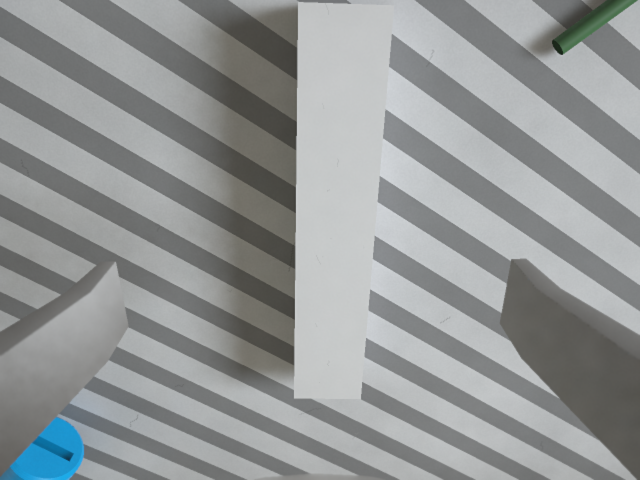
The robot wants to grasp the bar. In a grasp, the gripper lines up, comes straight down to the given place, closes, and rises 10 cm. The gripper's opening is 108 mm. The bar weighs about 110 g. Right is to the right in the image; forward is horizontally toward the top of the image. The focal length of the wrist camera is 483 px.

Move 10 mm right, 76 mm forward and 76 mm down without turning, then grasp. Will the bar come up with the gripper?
Yes

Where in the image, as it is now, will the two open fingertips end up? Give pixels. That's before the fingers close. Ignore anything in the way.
[190, 2] and [491, 2]

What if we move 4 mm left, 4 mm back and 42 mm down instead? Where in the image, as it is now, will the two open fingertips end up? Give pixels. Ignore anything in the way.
[155, 245] and [452, 243]

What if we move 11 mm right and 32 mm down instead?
[189, 246] and [504, 244]

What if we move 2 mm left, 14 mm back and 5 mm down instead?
[130, 326] and [486, 323]

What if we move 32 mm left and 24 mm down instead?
[48, 257] and [380, 255]

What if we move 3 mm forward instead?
[120, 284] and [507, 281]

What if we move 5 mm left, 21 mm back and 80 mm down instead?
[183, 243] and [422, 242]

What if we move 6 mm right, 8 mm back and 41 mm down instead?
[182, 255] and [477, 253]

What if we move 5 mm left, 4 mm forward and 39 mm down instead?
[146, 227] and [452, 225]
